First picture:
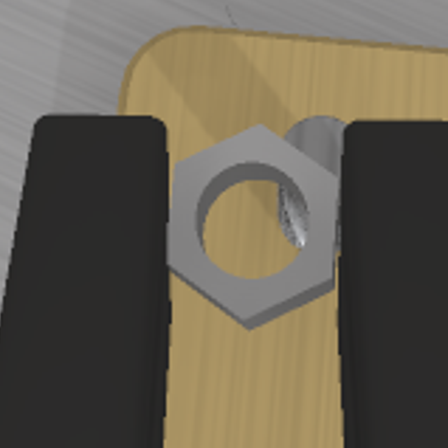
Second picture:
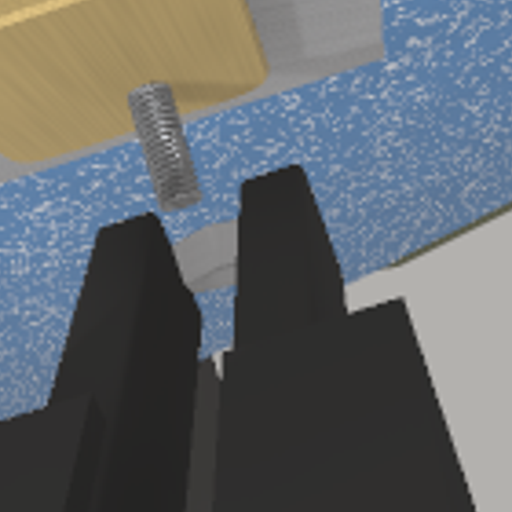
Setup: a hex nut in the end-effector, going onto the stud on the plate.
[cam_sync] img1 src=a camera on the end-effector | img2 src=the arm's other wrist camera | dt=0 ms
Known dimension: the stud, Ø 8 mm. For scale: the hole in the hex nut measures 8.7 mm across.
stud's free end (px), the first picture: (322, 158)
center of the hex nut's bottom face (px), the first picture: (257, 234)
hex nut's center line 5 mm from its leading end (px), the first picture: (253, 223)
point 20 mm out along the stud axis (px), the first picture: (326, 91)
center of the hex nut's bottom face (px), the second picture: (214, 236)
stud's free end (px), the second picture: (181, 203)
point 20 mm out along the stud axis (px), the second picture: (215, 316)
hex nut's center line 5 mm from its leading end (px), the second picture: (224, 265)
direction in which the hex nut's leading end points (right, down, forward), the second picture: [-0.33, -0.92, 0.23]
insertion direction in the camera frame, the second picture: [-0.29, -0.94, 0.17]
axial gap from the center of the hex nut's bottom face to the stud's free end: 9.1 mm
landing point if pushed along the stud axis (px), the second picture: (198, 182)
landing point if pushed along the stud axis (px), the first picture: (259, 259)
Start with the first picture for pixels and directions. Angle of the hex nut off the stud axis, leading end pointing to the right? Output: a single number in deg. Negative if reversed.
3
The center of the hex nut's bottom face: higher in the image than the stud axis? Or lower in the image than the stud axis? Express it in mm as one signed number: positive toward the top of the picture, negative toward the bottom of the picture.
-8.4
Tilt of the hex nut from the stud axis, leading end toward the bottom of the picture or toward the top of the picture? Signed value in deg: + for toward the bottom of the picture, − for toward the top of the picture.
-3
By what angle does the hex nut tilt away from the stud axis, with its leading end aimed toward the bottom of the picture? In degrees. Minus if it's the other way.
-3
